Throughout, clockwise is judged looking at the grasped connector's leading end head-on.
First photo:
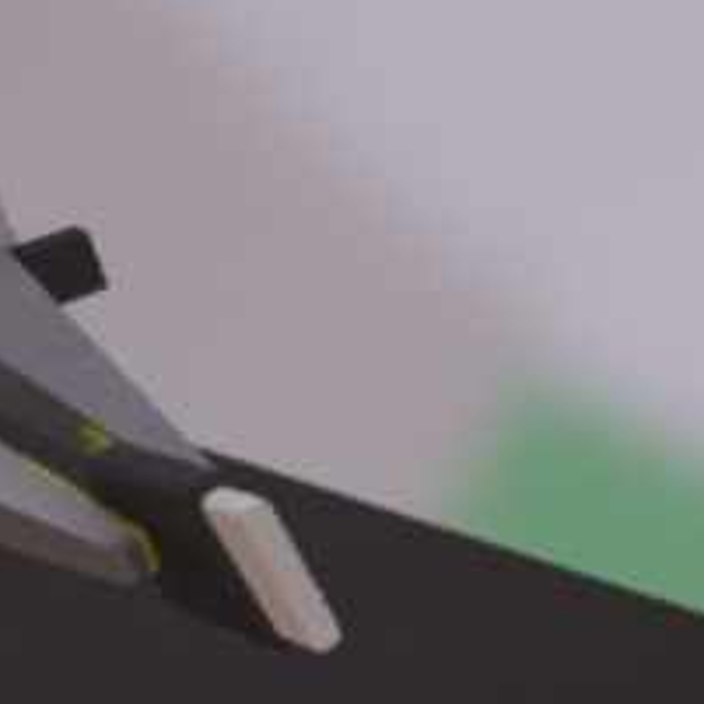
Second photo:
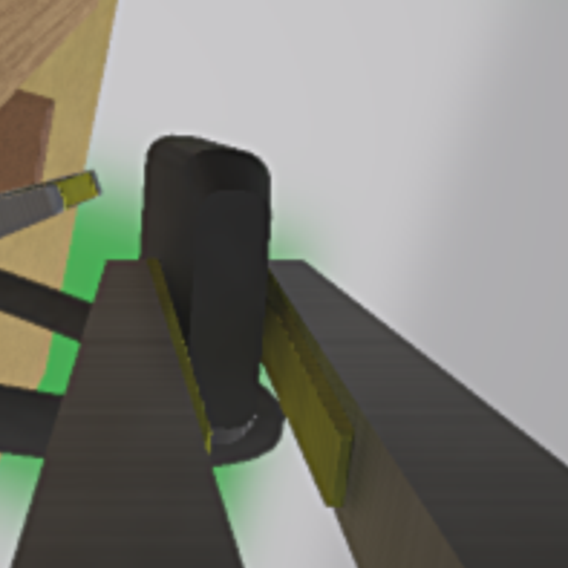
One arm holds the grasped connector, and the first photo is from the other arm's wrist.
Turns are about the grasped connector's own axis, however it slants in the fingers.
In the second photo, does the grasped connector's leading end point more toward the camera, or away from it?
Away
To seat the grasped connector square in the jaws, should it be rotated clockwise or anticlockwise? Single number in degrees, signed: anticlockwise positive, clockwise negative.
-3.0
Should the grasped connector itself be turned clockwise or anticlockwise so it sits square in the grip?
Clockwise
